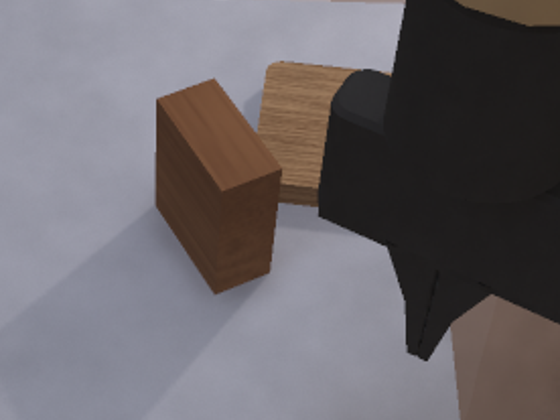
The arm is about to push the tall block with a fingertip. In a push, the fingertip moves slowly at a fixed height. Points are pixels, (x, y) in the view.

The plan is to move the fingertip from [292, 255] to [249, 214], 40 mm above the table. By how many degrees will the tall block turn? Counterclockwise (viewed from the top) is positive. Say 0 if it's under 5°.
0
